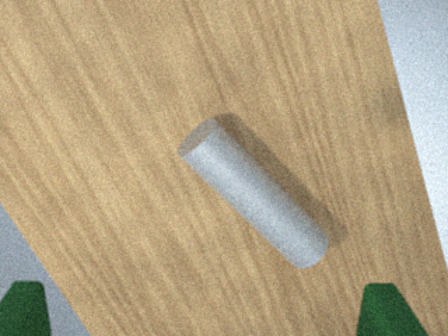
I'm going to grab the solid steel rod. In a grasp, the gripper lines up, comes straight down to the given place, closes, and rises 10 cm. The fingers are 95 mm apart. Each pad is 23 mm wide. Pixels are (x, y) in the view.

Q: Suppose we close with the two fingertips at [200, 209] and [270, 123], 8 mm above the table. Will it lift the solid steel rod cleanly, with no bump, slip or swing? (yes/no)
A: no
